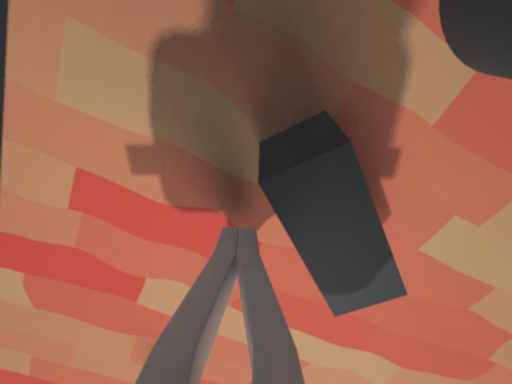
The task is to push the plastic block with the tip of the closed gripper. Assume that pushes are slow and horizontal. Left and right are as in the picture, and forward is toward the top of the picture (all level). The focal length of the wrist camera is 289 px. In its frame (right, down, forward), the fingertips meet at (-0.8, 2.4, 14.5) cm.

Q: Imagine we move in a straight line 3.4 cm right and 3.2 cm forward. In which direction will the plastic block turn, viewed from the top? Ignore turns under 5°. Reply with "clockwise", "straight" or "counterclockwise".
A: clockwise
